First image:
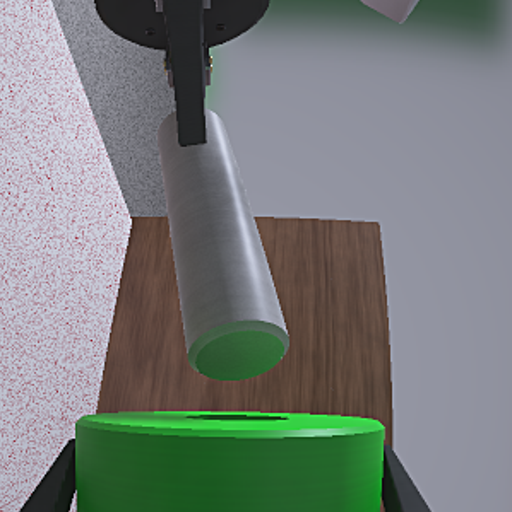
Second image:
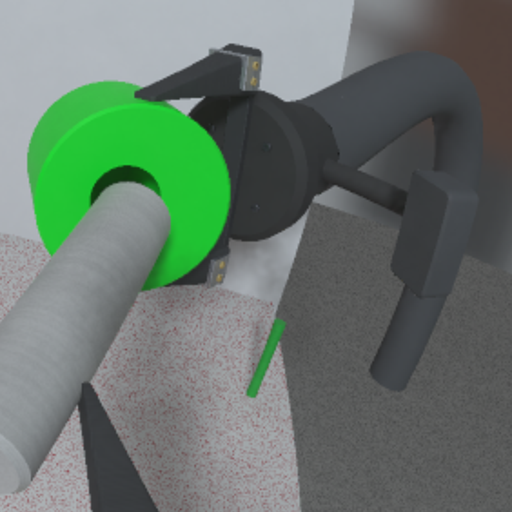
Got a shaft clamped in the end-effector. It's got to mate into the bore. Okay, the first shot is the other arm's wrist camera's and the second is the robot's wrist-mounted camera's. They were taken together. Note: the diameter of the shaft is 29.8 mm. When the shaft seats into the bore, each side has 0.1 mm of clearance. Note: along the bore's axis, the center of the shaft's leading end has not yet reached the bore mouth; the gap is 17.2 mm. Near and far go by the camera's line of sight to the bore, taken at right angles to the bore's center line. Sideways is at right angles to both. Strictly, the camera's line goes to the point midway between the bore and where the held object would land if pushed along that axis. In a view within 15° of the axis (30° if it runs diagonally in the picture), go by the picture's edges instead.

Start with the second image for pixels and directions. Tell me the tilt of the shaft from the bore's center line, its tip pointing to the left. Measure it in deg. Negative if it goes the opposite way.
-30
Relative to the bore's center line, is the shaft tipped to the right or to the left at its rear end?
Left
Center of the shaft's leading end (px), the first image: (240, 357)
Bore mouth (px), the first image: (237, 417)
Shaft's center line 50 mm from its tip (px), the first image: (214, 237)
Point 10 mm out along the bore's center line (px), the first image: (237, 382)
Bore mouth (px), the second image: (125, 200)
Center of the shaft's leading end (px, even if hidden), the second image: (134, 215)
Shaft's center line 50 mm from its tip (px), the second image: (85, 292)
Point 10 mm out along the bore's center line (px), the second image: (131, 210)
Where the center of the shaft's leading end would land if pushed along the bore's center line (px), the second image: (124, 199)
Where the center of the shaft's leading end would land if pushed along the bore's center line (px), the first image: (239, 417)
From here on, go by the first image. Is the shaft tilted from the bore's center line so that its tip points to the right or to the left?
Right
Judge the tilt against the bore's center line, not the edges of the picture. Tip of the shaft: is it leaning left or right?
Right.
